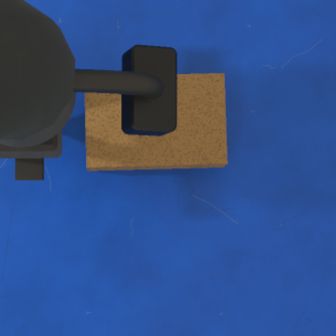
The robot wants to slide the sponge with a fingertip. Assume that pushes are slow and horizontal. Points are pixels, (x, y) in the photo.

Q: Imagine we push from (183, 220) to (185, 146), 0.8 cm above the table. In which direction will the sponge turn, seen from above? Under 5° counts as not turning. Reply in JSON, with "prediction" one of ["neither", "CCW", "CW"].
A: {"prediction": "CCW"}
